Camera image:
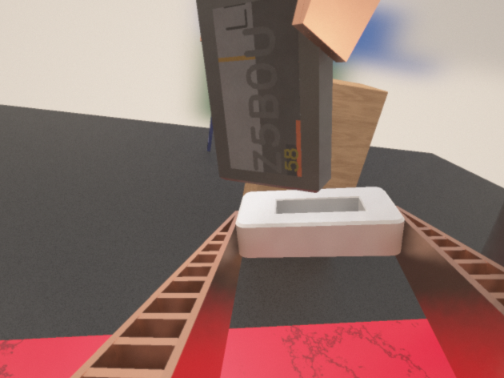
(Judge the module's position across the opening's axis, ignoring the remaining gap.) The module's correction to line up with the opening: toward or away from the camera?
Away
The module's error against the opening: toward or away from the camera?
Toward
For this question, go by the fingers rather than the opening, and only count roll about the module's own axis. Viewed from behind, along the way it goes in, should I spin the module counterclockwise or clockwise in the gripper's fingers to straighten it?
clockwise
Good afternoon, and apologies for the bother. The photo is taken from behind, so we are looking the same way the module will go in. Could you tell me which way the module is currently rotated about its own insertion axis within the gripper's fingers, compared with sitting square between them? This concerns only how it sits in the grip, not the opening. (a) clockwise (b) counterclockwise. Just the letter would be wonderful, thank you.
b
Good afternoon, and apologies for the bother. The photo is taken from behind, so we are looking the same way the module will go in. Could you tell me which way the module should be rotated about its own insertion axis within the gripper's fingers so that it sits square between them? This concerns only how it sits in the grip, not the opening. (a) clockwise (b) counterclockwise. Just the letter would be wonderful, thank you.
a
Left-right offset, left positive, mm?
16.6 mm
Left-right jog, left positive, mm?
-16.6 mm
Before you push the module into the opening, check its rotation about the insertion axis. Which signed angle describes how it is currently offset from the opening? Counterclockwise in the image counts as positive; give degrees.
-26°
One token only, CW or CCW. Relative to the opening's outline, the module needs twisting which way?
CCW
